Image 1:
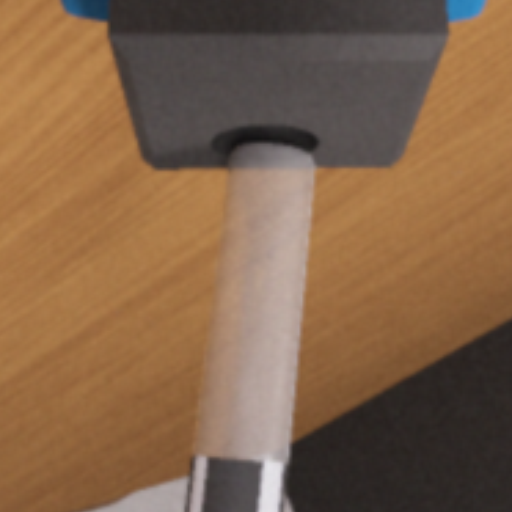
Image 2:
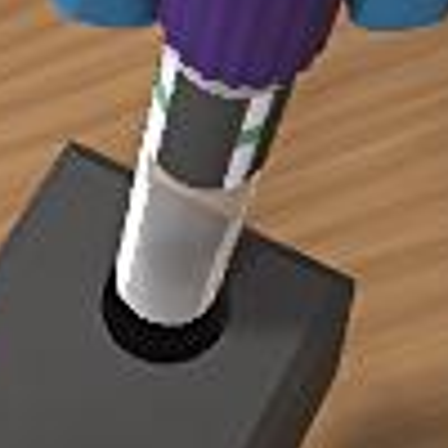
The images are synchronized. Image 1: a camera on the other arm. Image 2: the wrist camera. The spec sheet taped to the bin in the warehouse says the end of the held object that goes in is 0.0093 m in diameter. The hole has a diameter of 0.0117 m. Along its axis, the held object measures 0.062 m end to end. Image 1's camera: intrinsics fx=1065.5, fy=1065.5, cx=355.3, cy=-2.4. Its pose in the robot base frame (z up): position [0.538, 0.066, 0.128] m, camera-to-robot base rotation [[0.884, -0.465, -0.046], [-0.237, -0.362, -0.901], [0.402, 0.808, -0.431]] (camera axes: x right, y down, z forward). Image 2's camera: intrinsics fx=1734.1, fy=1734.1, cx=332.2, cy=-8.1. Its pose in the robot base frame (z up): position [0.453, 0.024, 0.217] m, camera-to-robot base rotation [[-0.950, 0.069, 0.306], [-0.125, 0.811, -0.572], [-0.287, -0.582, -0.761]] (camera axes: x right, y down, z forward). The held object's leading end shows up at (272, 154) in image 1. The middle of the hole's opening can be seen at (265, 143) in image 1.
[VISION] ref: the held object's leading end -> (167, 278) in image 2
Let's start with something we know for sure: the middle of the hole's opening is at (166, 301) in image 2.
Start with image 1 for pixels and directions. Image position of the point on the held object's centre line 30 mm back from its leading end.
(240, 452)

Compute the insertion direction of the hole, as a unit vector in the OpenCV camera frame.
[-0.04, -0.89, 0.46]

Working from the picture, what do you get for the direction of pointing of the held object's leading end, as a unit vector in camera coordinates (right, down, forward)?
[0.07, -0.91, 0.41]

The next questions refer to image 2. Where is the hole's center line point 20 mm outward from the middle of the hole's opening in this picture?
(161, 214)

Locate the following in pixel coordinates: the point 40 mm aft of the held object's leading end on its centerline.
(225, 76)

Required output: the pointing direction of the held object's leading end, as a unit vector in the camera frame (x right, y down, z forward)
[-0.18, 0.50, 0.85]

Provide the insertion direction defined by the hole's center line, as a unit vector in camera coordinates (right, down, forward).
[-0.06, 0.50, 0.86]

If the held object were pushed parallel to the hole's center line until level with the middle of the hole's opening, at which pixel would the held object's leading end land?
(167, 281)

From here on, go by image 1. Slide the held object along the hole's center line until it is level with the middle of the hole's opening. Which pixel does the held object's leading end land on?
(272, 148)

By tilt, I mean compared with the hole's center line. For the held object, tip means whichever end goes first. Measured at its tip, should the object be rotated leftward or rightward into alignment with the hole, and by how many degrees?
Leftward, 6°

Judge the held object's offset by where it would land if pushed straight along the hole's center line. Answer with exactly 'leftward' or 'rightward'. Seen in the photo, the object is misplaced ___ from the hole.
rightward

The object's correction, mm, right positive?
-0.9 mm

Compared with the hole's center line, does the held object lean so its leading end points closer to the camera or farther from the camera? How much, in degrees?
Closer, 3°

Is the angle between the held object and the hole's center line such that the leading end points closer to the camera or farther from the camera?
Closer

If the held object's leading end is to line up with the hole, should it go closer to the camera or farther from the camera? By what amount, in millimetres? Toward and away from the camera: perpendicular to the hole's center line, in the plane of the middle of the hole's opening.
Closer, 1.7 mm

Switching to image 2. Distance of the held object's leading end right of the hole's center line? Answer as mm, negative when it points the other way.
+0.2
